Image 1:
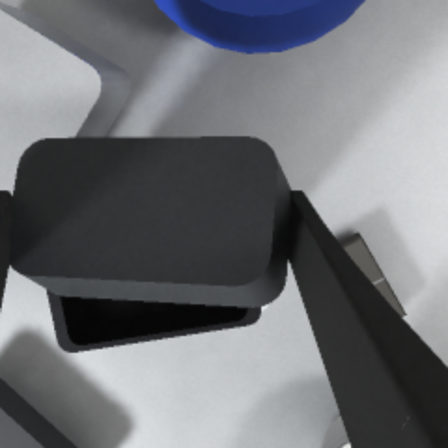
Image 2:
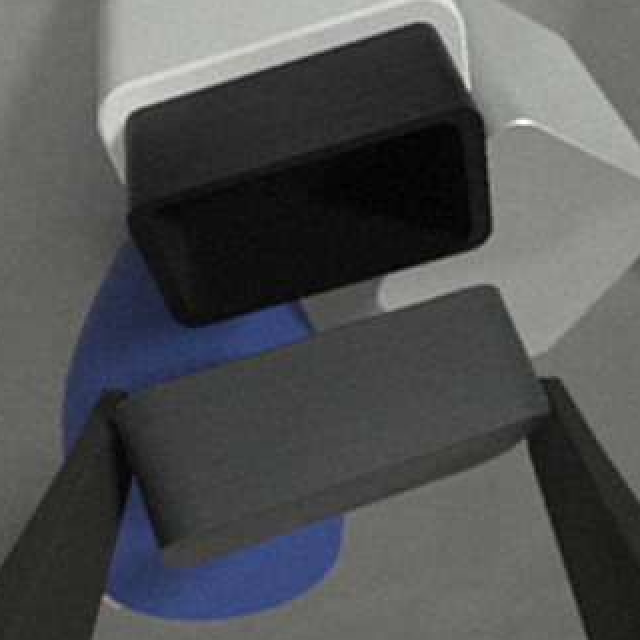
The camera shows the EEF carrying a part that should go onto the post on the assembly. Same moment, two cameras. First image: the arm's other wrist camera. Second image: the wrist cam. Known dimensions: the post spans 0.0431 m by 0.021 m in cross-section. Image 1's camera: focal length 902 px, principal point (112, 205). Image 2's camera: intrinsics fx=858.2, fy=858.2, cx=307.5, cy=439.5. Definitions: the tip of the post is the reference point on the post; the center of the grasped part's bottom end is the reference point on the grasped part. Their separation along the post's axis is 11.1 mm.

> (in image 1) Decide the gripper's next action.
Tilt the part's back end 12 degrees right and 25 degrees down in the image, pivoting on its leading end. Roll it 13 degrees counterclockwise, as seen from its back end. Shift the part 3.4 mm left and 13.6 mm down in the image. Then push it straight on.

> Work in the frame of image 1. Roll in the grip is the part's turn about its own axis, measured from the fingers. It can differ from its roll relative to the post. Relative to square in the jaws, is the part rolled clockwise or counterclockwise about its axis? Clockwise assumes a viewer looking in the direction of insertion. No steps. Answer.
Clockwise
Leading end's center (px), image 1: (162, 234)
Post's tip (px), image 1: (150, 290)
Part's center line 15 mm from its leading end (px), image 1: (139, 210)
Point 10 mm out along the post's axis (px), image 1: (145, 301)
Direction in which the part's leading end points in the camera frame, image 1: [0.33, 0.31, 0.89]
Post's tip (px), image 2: (317, 227)
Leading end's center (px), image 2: (307, 372)
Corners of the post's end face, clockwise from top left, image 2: (117, 209), (482, 99), (494, 244), (180, 333)
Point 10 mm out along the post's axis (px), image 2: (330, 280)
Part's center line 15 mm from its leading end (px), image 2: (349, 481)
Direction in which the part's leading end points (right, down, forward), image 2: [-0.35, -0.91, 0.21]
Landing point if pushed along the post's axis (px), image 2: (295, 313)
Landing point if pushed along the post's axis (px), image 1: (167, 225)

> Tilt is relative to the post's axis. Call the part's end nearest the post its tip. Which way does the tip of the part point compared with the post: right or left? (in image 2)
Left

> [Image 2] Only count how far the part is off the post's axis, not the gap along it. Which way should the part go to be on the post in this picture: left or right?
right
